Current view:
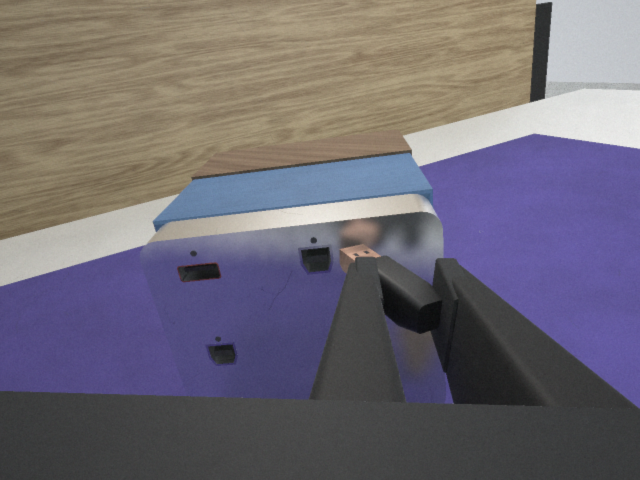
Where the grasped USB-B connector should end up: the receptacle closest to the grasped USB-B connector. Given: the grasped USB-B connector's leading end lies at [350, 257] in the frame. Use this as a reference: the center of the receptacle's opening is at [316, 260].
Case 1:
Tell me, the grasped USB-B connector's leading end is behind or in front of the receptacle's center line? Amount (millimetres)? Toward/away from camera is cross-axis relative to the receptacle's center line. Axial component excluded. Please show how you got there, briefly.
Tip at [350, 257], receptacle at [316, 260]
Gap along the axis ≈ 3.4 mm
Pushed straight in, it lands at [350, 252]
Its miss has a component of 8.0 px toward the viewer
Scale that way ≈ 2.9 px/mm
Offset = 8.0 / 2.9 = 2.8 mm
Answer: 2.8 mm in front
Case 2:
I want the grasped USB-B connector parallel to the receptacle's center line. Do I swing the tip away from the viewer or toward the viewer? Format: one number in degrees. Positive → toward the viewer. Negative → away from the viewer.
+2
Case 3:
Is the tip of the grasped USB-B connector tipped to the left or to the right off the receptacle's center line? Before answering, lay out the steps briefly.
Tip at [350, 257]
30 mm back along its center line: [414, 305]
If it were straight, that would be at [354, 316]
The difference has a component of 61.3 px to the right
At about 4.21 px/mm, that's 61.3 / 4.21 = 14.6 mm
Its tail end leans asin(14.6 / 30) = 29° that way, so its tip points to the left
Answer: left
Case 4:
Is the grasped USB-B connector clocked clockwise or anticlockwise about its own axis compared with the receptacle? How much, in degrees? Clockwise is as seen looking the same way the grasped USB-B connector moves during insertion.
8° clockwise
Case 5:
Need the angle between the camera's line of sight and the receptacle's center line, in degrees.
28
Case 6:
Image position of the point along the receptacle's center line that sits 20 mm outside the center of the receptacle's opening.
[313, 294]
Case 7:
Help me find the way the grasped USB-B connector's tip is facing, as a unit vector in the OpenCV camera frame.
[-0.46, -0.35, 0.82]
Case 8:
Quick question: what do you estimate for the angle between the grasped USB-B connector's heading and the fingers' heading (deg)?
29
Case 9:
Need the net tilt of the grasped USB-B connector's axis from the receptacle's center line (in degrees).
29
